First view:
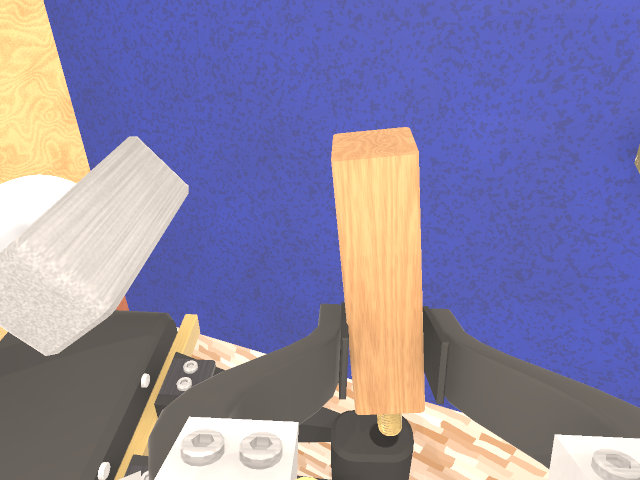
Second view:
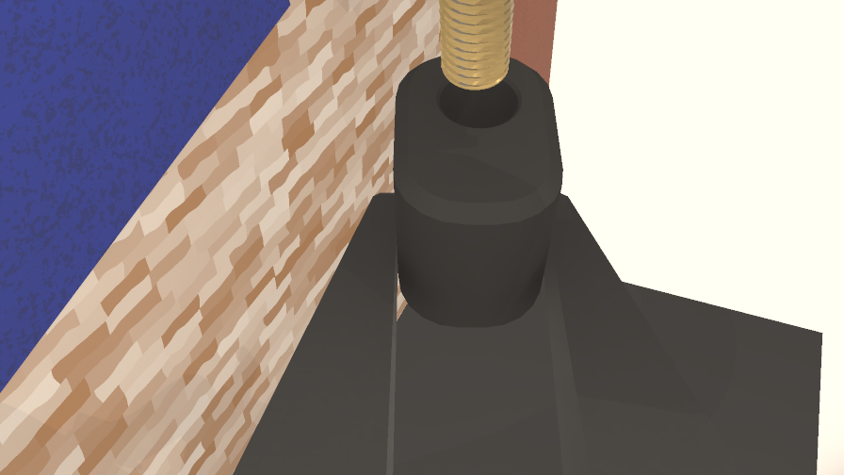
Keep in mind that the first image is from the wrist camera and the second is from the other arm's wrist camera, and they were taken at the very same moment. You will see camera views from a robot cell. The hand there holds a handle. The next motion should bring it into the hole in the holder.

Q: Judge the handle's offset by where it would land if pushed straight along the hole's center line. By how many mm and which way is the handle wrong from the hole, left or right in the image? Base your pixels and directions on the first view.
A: 1.7 mm right

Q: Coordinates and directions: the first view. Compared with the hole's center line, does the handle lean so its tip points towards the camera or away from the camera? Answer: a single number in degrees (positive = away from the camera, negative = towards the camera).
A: -1

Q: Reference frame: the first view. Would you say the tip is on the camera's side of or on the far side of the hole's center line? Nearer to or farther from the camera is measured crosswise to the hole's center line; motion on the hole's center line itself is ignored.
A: Far side

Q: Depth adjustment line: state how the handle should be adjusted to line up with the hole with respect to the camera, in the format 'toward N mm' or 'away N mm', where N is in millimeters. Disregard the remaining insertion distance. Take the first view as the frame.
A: toward 0.8 mm

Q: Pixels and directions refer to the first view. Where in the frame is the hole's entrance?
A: [384, 433]

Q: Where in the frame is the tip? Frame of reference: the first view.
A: [390, 426]

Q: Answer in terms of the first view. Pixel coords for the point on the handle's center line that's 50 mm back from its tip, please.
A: [382, 307]

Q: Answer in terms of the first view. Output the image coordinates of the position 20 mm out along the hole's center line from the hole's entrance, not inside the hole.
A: [387, 394]

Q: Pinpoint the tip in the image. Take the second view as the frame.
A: [475, 66]

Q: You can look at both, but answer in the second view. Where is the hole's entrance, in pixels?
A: [478, 98]

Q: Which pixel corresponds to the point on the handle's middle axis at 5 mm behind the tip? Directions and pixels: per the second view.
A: [475, 33]

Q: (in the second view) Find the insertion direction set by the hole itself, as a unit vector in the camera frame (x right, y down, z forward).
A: [0.00, 0.61, 0.79]

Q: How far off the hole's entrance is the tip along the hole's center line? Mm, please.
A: 3.3 mm

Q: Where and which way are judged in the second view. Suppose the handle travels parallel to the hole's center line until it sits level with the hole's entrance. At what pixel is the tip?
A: [473, 87]

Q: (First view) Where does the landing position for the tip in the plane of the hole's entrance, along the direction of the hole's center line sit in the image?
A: [389, 432]

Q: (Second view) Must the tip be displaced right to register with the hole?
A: Yes
